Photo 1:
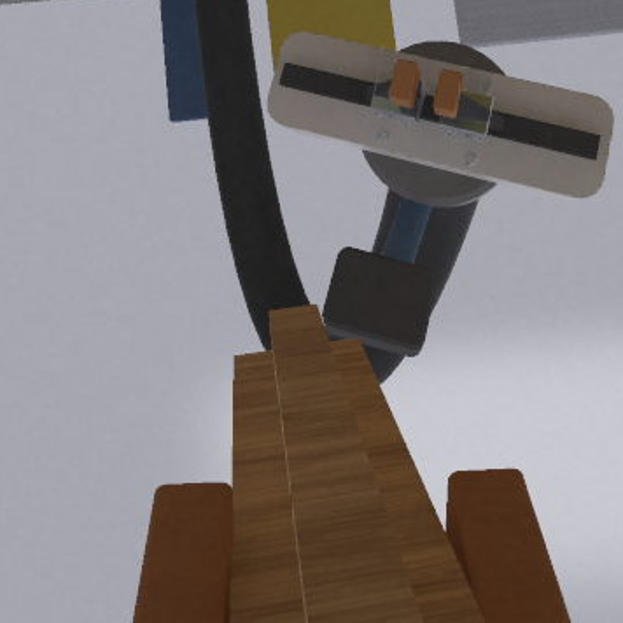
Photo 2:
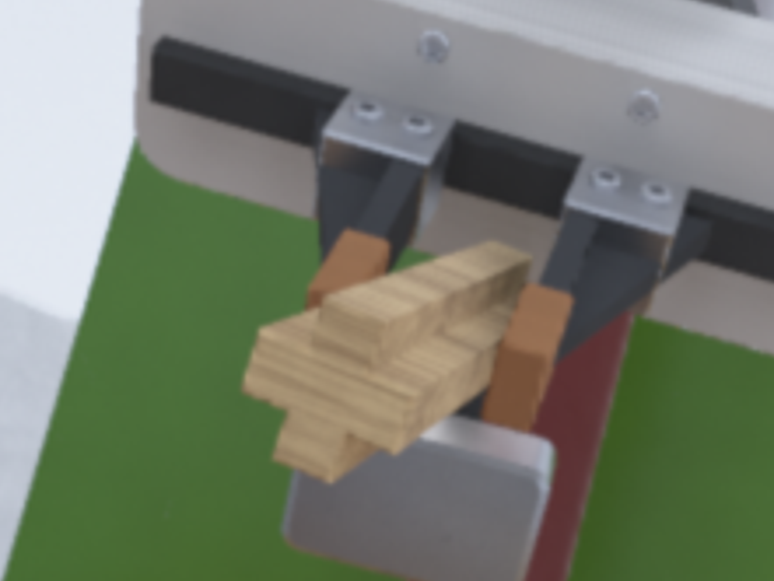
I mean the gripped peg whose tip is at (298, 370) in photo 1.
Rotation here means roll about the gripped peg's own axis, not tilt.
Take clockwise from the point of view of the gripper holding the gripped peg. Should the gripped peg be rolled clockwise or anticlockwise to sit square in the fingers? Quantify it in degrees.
clockwise, 5 degrees
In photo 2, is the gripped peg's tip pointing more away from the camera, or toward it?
toward
